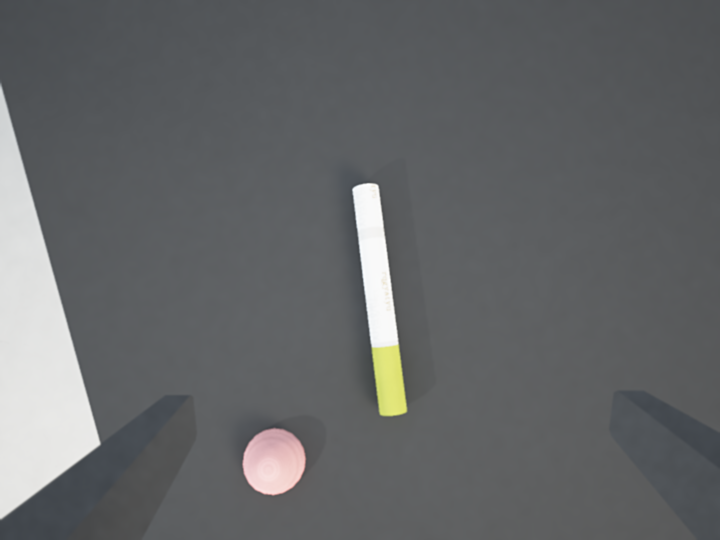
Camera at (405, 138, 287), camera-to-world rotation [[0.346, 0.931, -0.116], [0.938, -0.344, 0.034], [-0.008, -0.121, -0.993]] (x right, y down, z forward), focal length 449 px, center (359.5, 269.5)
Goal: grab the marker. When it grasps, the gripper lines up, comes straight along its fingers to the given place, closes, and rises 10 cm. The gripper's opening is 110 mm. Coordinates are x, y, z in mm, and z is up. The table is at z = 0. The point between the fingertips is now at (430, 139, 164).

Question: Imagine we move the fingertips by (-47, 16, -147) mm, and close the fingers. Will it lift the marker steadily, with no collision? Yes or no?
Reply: No

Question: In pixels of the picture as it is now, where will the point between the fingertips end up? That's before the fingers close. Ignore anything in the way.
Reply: (377, 280)
